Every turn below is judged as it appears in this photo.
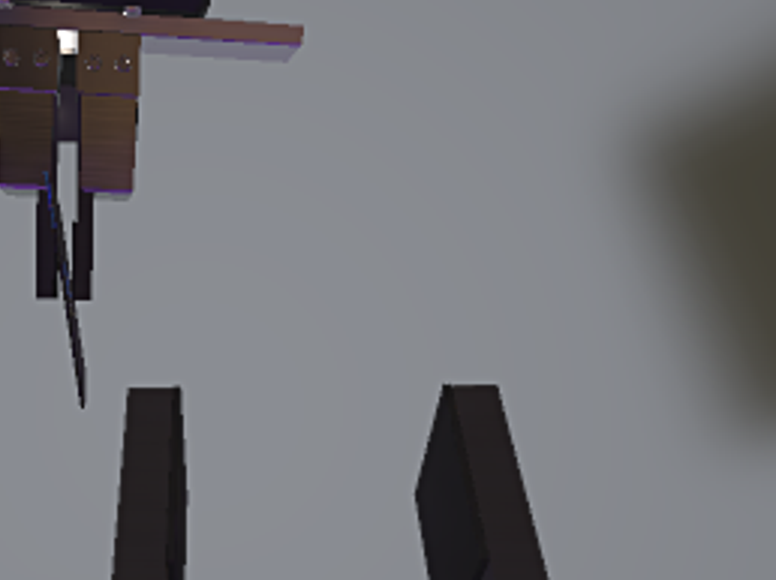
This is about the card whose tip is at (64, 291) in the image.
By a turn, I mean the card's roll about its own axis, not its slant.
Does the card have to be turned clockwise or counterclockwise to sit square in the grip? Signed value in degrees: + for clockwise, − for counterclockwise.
9.9
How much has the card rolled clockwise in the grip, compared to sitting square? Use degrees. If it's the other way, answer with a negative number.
-9.9
